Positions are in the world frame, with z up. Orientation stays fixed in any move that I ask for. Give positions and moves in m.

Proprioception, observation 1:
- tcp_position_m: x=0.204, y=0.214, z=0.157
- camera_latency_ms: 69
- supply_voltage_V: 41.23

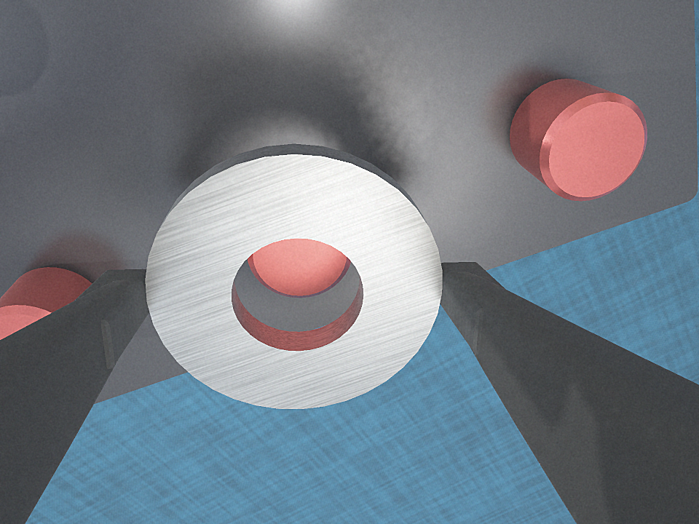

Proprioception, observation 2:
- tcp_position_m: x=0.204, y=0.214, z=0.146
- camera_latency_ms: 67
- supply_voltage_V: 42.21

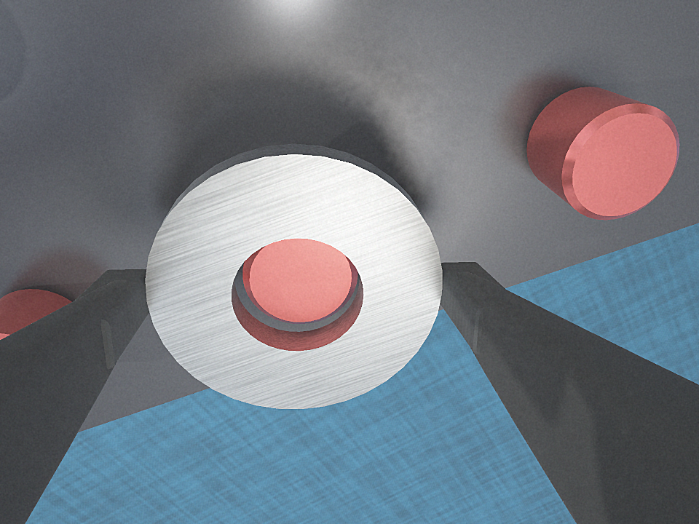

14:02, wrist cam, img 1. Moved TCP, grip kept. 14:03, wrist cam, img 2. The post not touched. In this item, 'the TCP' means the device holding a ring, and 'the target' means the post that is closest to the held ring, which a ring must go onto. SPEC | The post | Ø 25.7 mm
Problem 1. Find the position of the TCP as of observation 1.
x=0.204, y=0.214, z=0.157

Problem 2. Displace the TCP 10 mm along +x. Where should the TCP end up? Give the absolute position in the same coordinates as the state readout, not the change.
x=0.214, y=0.214, z=0.146
